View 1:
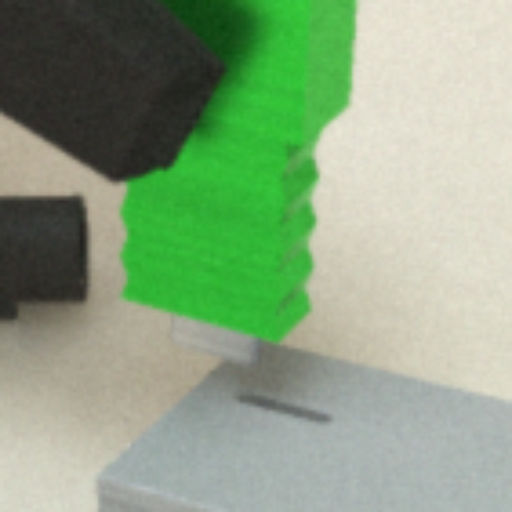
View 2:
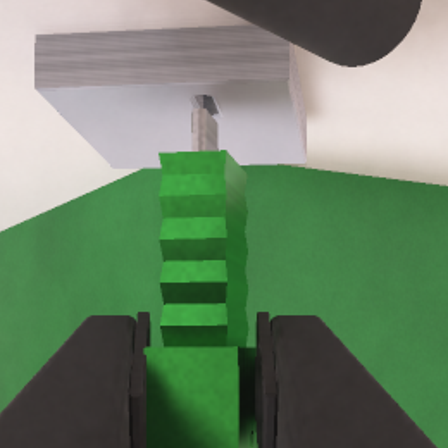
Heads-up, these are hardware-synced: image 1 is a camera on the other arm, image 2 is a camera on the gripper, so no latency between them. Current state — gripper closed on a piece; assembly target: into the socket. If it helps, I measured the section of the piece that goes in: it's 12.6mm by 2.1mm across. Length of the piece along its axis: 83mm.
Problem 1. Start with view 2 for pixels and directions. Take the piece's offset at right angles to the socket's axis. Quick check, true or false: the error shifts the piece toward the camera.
True
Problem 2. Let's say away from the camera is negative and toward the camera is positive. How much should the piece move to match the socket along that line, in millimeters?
-10.6 mm
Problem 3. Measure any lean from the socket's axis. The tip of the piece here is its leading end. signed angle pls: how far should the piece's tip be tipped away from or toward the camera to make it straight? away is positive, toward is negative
+3°
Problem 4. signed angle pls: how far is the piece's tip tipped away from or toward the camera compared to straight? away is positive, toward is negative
-3°
